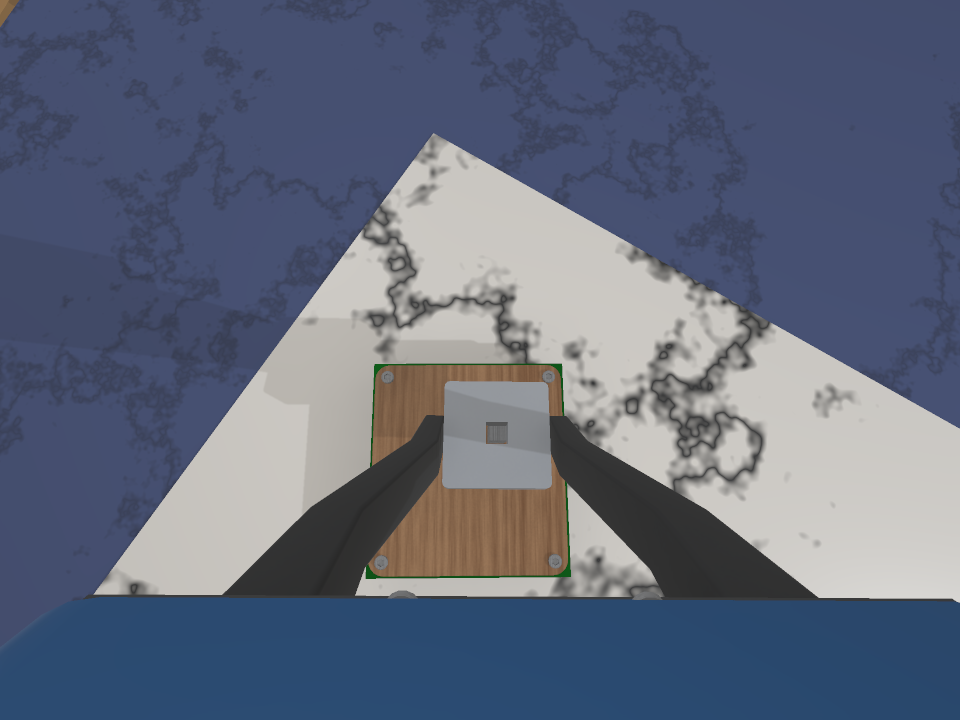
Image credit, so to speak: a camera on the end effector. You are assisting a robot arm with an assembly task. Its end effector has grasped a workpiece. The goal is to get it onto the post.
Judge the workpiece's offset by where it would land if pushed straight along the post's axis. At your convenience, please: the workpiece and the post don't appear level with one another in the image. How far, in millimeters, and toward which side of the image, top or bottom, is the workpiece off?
Toward the bottom, 2.2 mm
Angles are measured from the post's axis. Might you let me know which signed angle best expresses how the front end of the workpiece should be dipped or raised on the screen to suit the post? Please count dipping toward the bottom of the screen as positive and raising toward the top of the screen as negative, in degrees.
-6°
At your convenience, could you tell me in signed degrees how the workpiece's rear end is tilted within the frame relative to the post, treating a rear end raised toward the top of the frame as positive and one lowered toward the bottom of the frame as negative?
+6°
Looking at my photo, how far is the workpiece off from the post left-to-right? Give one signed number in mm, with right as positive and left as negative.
-1.2 mm
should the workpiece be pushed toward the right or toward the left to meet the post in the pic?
toward the right
